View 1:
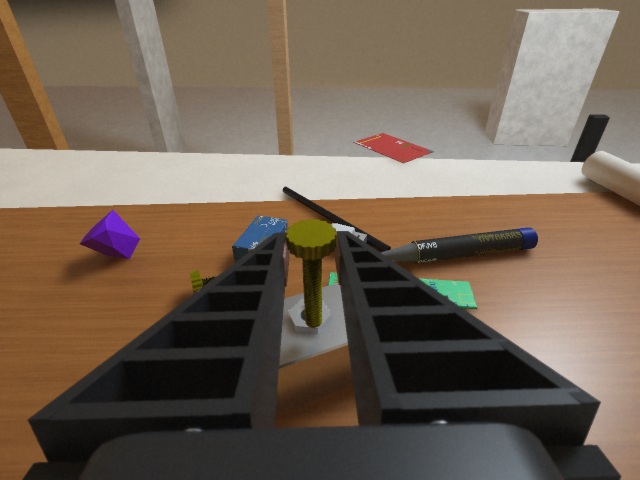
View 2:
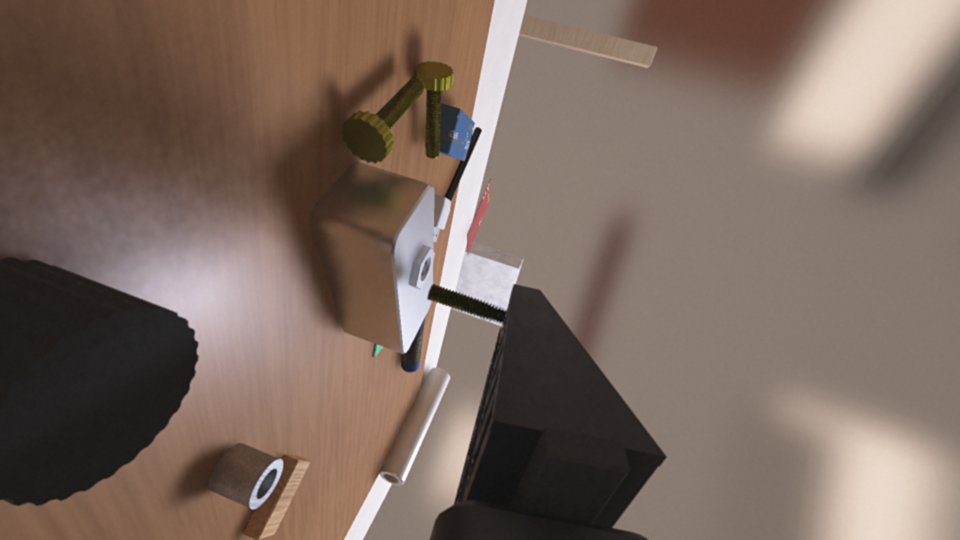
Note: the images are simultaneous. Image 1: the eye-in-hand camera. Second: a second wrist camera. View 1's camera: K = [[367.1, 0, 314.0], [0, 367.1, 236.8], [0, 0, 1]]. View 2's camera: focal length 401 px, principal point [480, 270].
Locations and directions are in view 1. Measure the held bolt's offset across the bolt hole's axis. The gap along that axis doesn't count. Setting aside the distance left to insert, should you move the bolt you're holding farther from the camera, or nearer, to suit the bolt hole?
Farther
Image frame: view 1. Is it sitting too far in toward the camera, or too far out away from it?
Too far in toward the camera
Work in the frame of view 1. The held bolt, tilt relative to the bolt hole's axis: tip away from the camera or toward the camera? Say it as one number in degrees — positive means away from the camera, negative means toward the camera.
0.0
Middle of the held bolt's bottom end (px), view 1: [313, 321]
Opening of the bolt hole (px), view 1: [309, 312]
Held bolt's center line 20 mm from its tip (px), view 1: [312, 289]
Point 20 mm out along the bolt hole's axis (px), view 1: [308, 282]
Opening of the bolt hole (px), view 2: [425, 269]
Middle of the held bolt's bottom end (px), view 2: [430, 291]
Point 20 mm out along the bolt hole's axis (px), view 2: [466, 282]
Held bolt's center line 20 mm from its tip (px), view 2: [473, 306]
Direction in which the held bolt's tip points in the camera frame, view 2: [-0.94, -0.31, 0.12]
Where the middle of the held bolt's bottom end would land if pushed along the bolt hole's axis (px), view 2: [414, 286]
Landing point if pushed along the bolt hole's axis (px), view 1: [313, 333]
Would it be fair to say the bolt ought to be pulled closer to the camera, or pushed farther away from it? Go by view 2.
pushed
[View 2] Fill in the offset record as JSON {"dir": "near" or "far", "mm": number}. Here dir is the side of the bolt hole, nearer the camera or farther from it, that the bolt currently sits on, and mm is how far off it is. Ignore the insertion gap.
{"dir": "near", "mm": 9.5}
